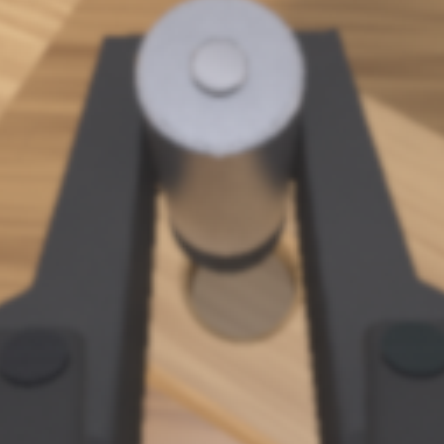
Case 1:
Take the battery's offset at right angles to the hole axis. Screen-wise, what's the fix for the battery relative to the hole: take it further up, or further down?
Take it further down on the screen.
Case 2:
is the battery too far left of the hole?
yes
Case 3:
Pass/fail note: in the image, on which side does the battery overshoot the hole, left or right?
Left
